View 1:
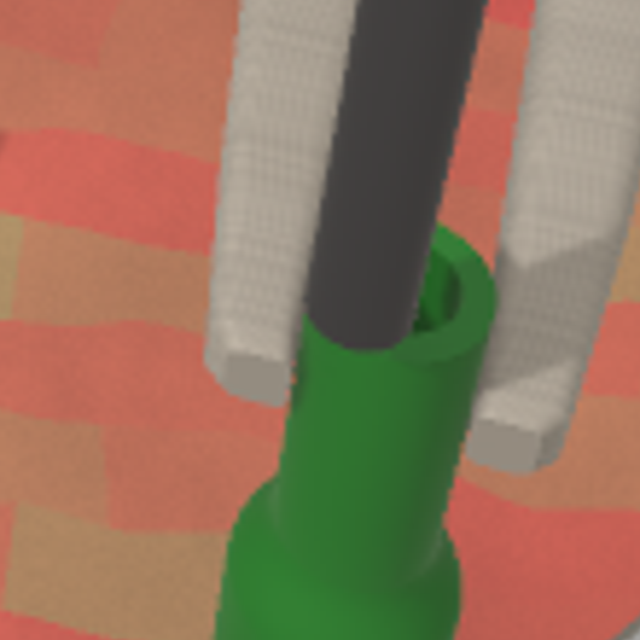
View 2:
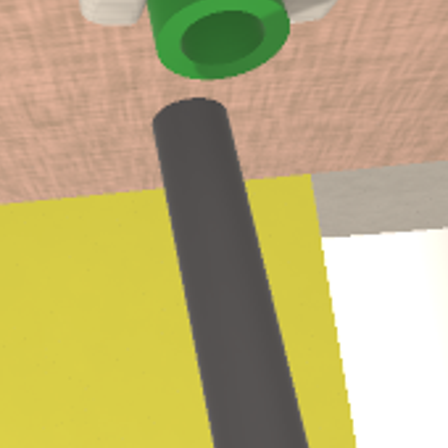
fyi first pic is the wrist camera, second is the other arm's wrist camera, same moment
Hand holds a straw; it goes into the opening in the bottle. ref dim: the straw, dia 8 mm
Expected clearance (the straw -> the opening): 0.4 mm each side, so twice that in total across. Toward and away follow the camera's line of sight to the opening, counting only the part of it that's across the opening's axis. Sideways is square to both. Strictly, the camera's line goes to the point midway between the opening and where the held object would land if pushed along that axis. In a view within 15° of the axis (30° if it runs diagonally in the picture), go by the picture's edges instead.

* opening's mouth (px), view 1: (403, 284)
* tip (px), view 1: (359, 304)
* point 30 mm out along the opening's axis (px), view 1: (460, 11)
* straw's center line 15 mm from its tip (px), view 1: (385, 175)
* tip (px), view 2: (189, 119)
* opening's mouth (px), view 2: (222, 38)
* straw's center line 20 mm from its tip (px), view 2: (225, 287)
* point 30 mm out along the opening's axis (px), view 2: (287, 290)
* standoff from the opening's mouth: 5 mm
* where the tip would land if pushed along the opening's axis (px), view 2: (180, 81)
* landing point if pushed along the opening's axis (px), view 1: (350, 350)
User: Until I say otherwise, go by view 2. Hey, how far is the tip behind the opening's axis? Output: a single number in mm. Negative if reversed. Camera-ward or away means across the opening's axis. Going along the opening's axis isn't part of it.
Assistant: 6
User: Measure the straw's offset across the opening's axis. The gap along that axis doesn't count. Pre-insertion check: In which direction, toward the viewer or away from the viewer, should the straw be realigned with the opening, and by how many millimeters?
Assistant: Toward the viewer, 6 mm
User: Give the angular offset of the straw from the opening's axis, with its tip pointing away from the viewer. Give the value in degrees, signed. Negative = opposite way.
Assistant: -1.8
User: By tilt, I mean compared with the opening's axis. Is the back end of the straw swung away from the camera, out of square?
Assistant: Yes
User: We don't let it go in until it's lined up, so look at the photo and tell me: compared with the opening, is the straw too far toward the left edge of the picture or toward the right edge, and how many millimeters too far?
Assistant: Toward the left edge, 5 mm
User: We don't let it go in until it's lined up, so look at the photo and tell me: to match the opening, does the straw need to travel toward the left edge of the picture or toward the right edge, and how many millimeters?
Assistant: Toward the right edge, 5 mm
